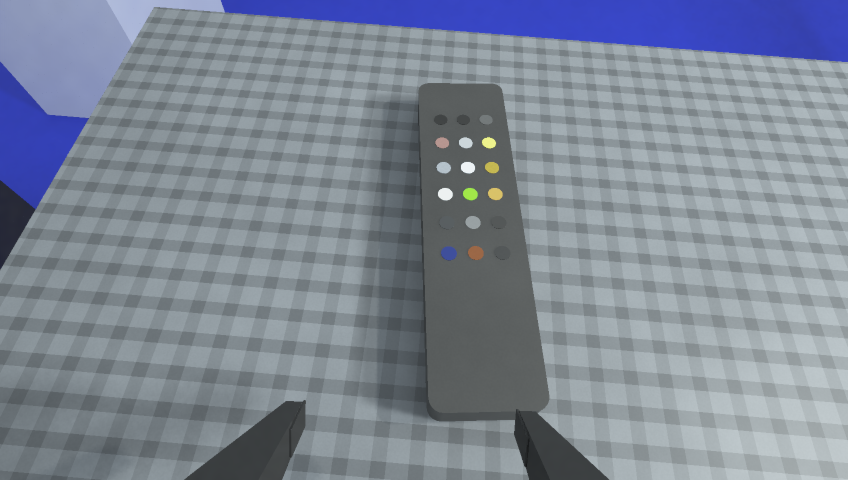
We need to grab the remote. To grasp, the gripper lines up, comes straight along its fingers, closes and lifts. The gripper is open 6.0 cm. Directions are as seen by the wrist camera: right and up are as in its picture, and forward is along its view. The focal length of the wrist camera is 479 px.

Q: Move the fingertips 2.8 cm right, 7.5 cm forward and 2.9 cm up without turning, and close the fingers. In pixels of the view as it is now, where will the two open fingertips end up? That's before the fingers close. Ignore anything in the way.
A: [411, 285] and [546, 291]

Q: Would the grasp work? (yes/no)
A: yes
